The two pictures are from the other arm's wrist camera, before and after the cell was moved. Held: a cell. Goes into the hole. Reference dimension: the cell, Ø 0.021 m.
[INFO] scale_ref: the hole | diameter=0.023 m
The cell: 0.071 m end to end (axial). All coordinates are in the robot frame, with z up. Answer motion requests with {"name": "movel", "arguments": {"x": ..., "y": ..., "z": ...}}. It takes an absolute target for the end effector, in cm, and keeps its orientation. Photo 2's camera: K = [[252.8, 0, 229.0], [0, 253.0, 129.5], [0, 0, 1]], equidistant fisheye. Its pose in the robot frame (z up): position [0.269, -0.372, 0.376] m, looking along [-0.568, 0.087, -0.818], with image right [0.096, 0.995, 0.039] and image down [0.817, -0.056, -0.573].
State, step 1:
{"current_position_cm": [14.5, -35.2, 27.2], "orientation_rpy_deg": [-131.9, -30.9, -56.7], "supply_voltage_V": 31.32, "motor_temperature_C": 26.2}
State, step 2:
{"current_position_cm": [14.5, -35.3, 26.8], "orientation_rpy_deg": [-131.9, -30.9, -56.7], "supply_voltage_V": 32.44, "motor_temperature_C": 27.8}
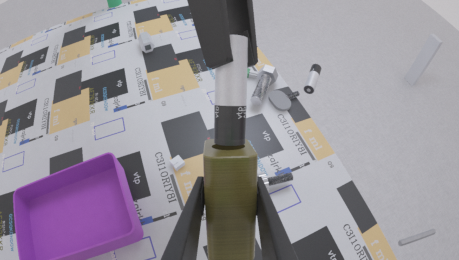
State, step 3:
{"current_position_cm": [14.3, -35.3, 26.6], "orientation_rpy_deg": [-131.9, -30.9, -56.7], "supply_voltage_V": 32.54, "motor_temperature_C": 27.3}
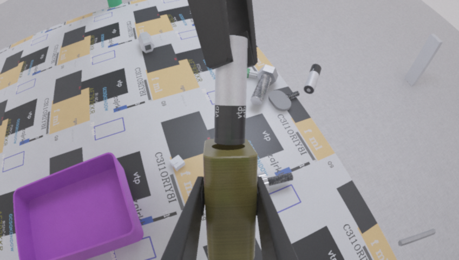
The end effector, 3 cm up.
{"name": "movel", "arguments": {"x": 14.3, "y": -35.3, "z": 29.6}}

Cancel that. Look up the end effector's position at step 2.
[14.5, -35.3, 26.8]
